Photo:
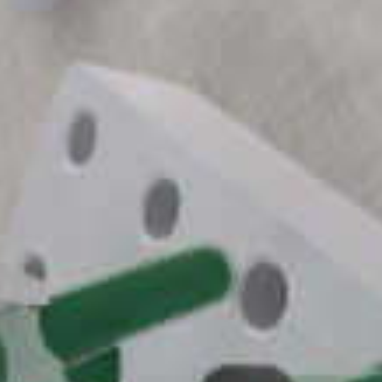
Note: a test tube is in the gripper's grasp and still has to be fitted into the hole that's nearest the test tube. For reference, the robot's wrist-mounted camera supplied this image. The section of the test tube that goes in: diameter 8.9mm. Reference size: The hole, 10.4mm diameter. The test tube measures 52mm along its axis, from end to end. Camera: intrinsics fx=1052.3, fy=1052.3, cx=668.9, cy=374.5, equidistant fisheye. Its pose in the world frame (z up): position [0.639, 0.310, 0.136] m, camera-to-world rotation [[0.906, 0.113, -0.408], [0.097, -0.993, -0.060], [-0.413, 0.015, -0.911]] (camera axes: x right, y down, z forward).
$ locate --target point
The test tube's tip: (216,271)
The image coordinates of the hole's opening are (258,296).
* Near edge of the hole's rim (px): (282,297)
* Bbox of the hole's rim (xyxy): [235, 260, 282, 331]
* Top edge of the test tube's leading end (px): (213,242)
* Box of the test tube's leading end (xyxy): [197, 243, 237, 299]
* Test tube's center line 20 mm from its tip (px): (110,310)
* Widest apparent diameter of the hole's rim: 71 px
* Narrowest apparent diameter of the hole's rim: 47 px
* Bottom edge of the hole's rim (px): (256,331)
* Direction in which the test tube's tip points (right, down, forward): [0.34, -0.31, 0.89]
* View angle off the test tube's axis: 47°
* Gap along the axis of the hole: 10.2 mm
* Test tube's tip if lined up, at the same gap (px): (206,293)
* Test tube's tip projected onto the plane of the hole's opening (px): (268,275)

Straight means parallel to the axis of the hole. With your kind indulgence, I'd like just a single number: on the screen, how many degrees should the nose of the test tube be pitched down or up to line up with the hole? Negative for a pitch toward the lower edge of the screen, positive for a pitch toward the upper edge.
-17°

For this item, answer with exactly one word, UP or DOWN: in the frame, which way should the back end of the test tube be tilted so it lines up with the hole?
UP

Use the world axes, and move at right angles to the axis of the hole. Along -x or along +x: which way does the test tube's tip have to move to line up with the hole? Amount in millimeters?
1.8 mm -x

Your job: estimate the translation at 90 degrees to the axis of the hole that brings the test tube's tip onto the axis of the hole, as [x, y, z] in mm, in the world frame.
[-1.8, -3.1, 0.0]

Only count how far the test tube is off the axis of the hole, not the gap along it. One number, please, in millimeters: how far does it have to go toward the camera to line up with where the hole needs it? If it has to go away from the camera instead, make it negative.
-1.8 mm

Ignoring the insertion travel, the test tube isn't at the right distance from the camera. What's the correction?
Move it farther from the camera.

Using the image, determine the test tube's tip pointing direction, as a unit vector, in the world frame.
[-0.09, 0.29, -0.95]

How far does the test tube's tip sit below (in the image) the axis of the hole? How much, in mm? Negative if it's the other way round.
-3.1

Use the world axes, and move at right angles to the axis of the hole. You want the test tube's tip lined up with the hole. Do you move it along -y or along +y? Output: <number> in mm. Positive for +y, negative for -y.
-3.1

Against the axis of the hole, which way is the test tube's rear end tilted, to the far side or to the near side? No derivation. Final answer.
Near side

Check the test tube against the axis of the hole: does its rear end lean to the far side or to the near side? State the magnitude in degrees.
5° to the near side
